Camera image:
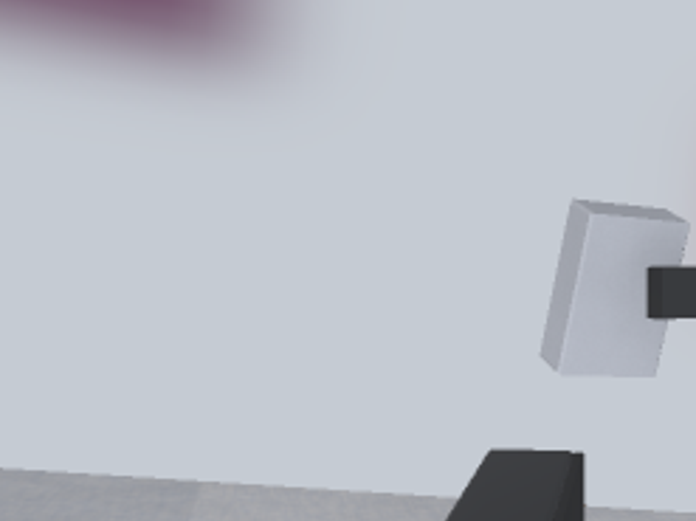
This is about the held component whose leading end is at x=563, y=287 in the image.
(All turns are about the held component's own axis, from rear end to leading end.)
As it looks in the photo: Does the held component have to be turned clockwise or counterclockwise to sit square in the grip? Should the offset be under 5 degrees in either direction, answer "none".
Counterclockwise

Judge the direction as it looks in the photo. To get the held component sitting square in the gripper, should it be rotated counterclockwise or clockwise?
Counterclockwise

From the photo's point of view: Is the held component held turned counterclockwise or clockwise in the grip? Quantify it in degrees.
19.2 degrees clockwise
